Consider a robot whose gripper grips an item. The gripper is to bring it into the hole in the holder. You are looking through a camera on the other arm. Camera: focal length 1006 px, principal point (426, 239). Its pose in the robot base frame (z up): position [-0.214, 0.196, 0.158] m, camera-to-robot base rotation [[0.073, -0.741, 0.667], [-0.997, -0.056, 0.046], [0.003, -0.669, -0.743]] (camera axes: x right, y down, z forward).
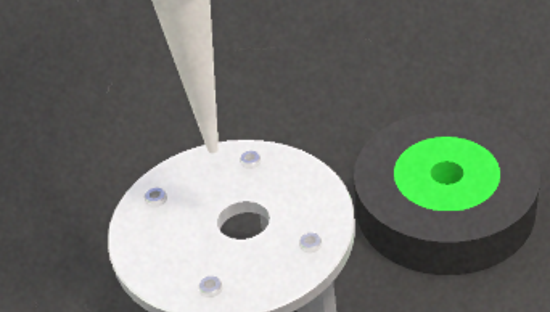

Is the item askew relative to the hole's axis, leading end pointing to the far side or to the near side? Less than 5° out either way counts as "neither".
neither

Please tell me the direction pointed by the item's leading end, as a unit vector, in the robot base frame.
[0.00, 0.00, -1.00]

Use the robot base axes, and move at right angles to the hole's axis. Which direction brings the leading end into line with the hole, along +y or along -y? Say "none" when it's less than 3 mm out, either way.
-y

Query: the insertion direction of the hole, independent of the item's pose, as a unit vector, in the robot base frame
[0.00, 0.00, -1.00]

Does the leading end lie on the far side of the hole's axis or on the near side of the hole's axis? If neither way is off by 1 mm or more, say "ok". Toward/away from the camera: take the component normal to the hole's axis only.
far side

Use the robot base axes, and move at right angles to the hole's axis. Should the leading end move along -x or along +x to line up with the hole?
-x

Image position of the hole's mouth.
(243, 220)

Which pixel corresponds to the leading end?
(213, 149)

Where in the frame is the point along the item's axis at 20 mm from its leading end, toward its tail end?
(197, 73)

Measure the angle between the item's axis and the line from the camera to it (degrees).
48.2°

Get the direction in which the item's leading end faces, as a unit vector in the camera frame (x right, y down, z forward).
[0.00, 0.67, 0.74]

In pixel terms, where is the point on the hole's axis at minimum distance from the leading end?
(230, 154)

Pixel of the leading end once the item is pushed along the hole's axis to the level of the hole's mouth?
(226, 215)

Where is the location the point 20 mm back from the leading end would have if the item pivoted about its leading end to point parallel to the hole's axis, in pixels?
(197, 73)
